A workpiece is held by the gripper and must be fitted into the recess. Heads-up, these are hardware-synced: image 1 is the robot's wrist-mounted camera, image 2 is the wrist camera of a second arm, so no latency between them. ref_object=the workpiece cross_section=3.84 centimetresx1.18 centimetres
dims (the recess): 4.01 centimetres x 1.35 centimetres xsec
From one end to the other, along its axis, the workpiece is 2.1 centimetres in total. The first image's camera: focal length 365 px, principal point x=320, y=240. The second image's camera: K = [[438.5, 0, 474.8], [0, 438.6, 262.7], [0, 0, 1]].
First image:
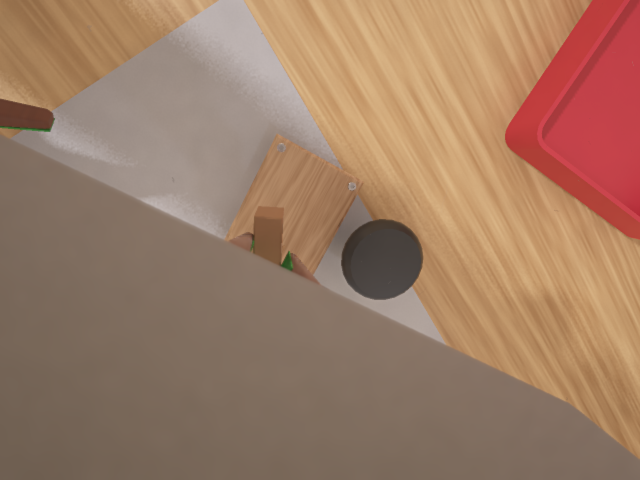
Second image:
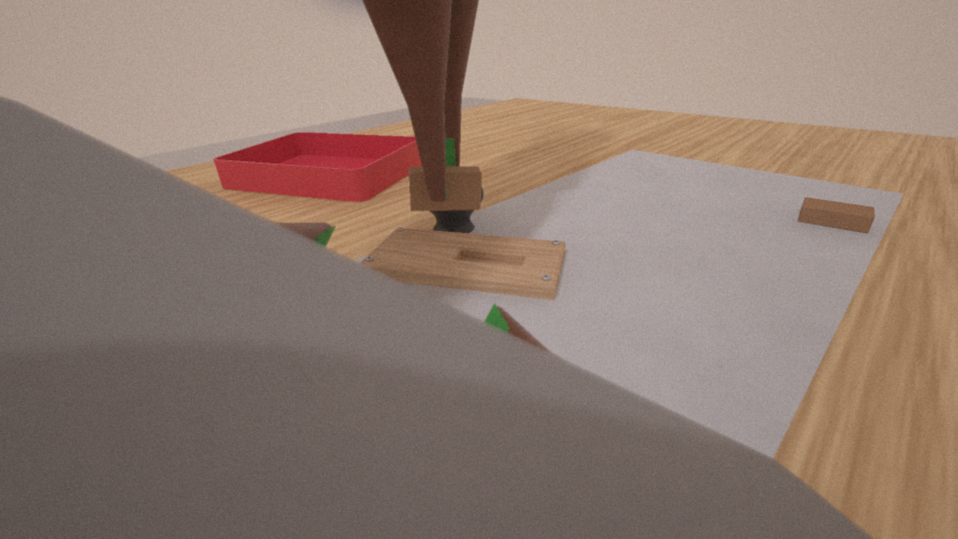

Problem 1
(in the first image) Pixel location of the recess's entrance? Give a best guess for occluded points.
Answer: x=256, y=272

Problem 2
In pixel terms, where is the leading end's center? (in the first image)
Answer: x=269, y=245

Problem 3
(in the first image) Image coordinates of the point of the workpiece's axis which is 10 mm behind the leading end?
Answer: x=268, y=252

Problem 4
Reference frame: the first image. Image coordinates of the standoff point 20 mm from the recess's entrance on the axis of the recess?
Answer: x=254, y=284

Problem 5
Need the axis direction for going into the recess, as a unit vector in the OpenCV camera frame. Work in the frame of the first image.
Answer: [-0.11, -0.23, 0.97]

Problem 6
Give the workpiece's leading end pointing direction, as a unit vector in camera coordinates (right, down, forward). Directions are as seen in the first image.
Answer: [-0.07, -0.29, 0.95]

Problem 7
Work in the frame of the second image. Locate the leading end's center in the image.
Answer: x=444, y=206

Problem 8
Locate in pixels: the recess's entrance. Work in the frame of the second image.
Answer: x=489, y=256

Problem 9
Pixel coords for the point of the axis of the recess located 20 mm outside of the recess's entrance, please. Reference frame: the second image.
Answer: x=488, y=225

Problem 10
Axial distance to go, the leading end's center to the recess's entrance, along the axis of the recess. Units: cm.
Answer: 3.04 cm

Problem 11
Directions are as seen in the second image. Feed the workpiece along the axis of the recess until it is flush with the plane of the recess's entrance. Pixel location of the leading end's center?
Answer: x=448, y=254

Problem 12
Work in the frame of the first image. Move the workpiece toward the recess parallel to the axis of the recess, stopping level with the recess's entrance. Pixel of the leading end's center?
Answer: x=271, y=232

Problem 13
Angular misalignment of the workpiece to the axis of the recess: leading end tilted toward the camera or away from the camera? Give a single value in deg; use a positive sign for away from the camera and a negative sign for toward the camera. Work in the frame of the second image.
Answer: 1

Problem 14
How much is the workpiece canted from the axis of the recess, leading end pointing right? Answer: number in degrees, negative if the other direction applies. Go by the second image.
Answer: -4

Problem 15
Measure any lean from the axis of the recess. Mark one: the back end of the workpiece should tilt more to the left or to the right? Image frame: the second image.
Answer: left

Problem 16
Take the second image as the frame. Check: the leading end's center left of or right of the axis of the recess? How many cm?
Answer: 2.41 cm left

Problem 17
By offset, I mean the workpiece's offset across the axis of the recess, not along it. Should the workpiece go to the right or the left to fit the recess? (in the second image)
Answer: It should go to the right.

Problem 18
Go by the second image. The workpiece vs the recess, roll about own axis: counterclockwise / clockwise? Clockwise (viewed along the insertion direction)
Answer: counterclockwise

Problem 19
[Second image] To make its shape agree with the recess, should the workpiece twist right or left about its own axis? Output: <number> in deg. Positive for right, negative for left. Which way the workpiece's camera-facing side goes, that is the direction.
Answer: -24

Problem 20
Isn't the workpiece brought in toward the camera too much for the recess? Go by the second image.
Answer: No

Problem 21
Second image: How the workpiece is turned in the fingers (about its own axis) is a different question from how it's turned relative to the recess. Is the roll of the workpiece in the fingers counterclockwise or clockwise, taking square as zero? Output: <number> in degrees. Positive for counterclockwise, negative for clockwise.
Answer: 24
